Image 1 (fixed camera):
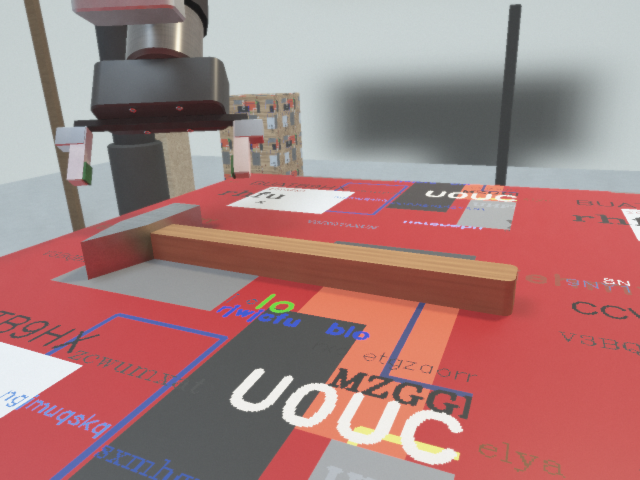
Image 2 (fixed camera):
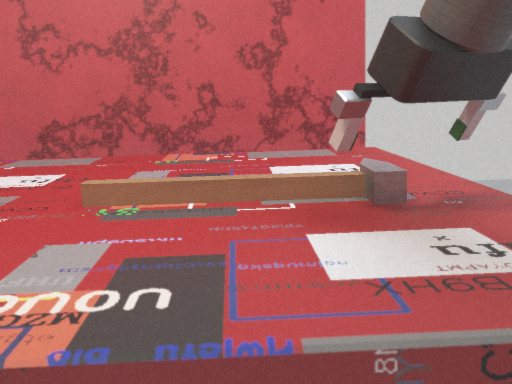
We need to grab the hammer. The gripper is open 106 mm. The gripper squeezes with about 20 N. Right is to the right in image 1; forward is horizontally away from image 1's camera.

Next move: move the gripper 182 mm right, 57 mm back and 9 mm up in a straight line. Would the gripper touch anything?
No
